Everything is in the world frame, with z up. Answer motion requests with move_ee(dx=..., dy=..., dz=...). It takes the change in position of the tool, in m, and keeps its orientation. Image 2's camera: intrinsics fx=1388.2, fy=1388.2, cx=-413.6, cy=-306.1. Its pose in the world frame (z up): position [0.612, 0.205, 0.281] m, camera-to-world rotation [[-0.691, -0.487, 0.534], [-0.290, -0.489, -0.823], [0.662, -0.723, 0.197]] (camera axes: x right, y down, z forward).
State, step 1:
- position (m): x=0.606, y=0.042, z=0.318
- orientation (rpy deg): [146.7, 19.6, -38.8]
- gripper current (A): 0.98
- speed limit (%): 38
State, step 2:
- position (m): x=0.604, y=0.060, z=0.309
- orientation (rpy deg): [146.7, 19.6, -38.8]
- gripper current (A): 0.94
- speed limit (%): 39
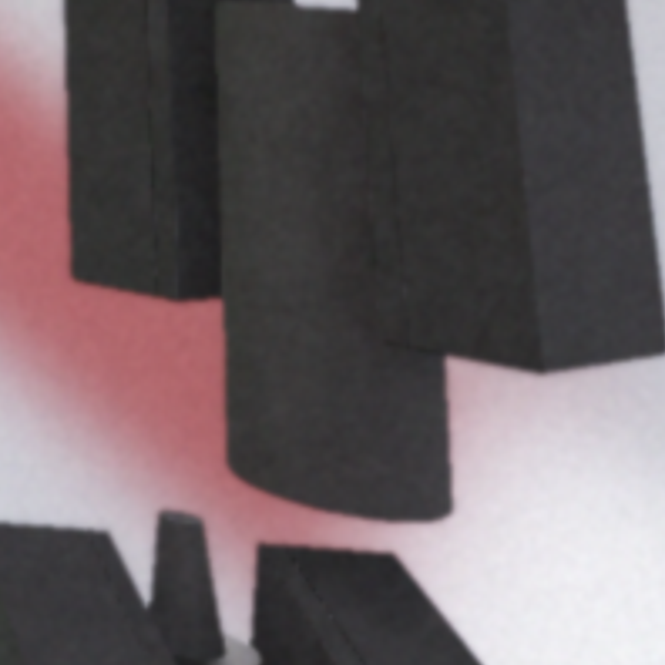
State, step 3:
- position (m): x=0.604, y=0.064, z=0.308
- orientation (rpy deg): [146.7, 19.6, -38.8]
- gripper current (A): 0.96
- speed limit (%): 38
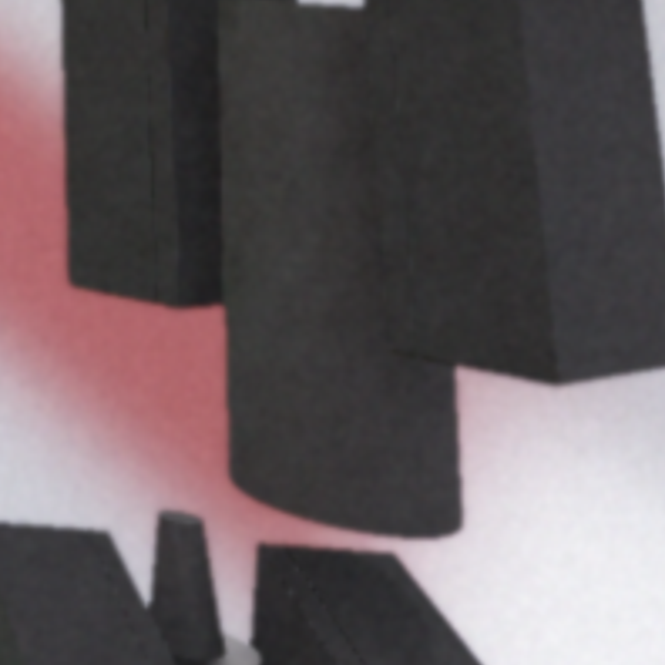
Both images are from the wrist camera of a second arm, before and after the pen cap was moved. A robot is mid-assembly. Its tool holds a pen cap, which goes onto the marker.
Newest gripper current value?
0.96 A
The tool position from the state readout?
x=0.604, y=0.064, z=0.308
